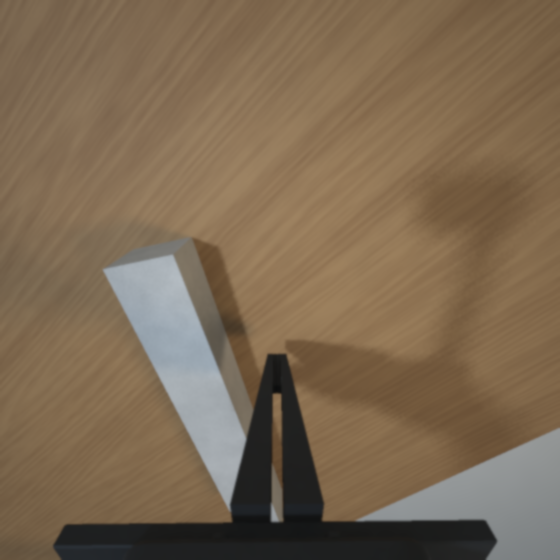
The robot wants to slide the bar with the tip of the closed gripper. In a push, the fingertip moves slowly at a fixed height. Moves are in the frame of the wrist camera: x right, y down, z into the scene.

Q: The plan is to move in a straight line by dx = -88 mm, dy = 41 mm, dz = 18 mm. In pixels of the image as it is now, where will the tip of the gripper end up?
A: [150, 409]

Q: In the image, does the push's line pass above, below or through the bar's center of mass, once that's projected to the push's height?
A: Above it

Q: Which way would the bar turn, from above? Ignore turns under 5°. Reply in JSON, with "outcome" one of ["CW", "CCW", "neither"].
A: {"outcome": "CCW"}
